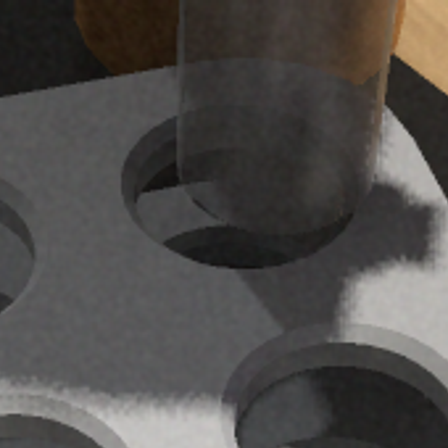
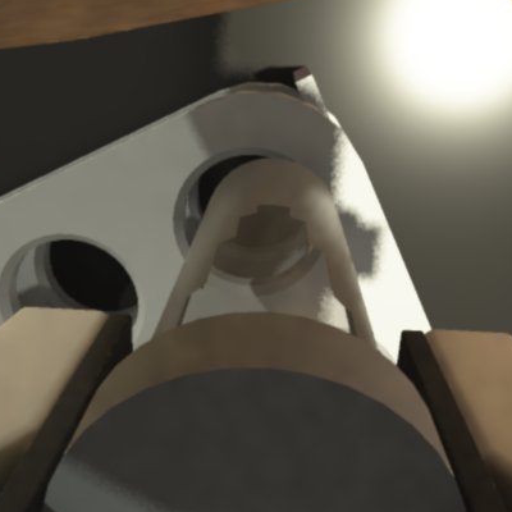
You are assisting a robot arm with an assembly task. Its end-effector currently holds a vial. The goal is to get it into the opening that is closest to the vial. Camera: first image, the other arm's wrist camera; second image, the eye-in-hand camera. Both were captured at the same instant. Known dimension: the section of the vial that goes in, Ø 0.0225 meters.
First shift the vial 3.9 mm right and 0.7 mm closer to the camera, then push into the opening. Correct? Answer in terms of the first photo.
No. That move goes the wrong way. Shift the vial 3.9 mm left and 0.7 mm closer to the camera. Then slide it straight in.
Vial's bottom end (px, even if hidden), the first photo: (275,172)
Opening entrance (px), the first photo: (240,184)
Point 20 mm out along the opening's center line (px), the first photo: (247,35)
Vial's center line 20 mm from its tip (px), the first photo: (286,21)
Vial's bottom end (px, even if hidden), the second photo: (272,221)
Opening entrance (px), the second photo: (250,225)
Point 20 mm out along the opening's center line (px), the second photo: (243,263)
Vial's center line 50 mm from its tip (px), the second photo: (264,358)
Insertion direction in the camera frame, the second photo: [0.02, -0.36, 0.93]
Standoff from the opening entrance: 1.4 mm
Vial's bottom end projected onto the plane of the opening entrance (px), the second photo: (272,219)
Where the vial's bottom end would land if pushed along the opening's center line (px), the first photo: (274,181)
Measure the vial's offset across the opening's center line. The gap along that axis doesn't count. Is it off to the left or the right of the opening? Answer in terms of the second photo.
right
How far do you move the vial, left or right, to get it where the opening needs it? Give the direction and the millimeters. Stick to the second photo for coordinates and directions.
3.7 mm left
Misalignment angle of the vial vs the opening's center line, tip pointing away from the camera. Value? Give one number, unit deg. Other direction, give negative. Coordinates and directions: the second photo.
0
